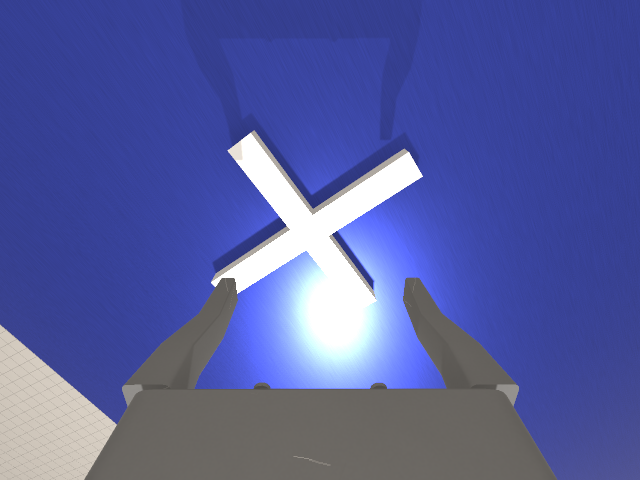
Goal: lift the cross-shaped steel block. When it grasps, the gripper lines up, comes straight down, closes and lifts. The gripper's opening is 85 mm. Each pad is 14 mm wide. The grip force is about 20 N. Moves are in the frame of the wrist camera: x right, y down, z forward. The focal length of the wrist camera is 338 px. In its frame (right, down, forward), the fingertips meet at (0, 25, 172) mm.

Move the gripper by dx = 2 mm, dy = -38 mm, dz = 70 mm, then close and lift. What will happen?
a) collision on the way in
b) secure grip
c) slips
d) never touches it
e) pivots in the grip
b
